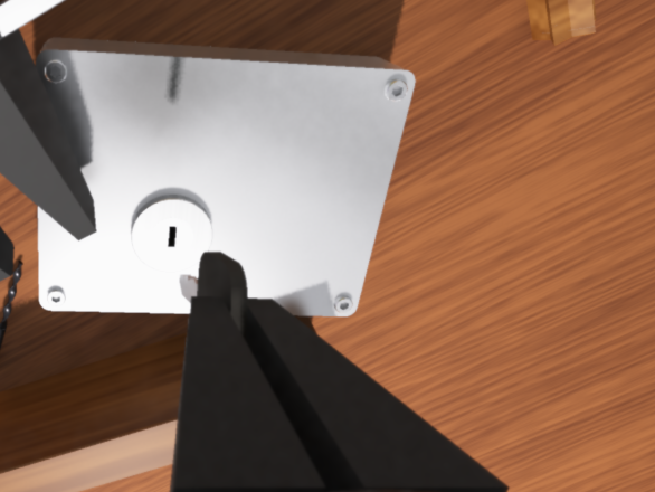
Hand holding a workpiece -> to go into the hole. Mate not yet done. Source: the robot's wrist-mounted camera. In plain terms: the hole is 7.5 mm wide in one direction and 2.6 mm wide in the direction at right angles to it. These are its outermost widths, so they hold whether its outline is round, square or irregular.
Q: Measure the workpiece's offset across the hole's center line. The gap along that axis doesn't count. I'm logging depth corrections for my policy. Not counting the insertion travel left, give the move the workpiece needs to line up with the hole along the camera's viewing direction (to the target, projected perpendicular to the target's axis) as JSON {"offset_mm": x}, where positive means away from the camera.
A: {"offset_mm": 5.1}

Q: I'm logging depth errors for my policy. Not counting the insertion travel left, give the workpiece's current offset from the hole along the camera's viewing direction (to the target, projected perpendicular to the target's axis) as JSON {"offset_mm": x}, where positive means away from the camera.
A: {"offset_mm": -5.1}

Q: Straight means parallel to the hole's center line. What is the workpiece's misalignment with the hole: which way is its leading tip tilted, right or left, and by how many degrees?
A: Left, 11 degrees

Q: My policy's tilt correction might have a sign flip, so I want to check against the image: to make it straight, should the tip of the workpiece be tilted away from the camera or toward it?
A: The tip should be tilted toward the camera.

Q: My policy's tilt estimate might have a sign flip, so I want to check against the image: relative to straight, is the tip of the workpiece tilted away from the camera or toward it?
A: The tip is tilted away from the camera.
